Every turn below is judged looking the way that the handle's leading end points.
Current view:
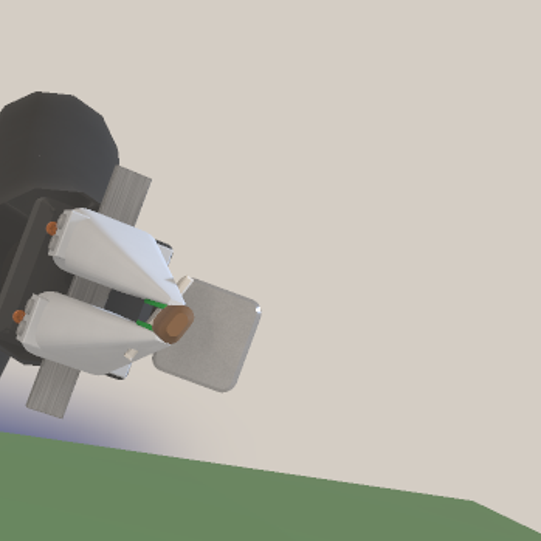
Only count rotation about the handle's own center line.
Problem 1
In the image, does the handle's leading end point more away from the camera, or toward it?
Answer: Toward
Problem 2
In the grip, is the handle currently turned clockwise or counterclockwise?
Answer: Counterclockwise
